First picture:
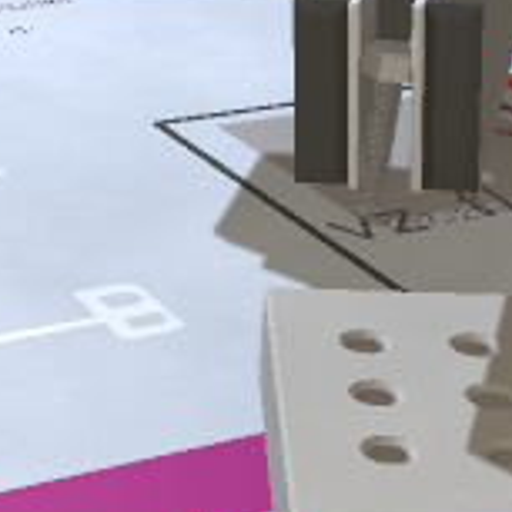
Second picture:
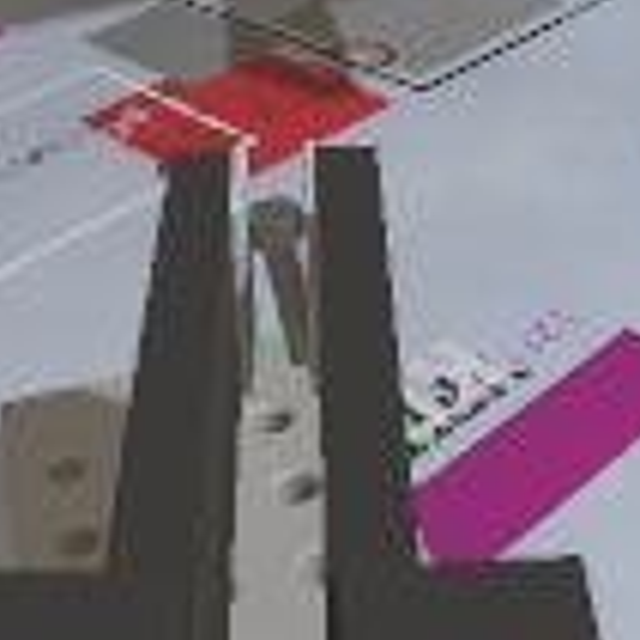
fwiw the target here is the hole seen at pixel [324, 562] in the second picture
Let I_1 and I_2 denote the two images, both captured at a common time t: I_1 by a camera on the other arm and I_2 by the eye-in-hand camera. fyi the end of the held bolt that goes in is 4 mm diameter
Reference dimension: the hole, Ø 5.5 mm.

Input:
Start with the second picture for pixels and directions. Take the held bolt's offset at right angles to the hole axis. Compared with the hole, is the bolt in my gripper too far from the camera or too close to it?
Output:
It's too far from the camera.
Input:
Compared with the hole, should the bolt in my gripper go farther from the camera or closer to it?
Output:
It should go closer to the camera.
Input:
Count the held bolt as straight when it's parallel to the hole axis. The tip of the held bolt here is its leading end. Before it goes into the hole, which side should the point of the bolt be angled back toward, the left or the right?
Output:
It should be angled back toward the left.
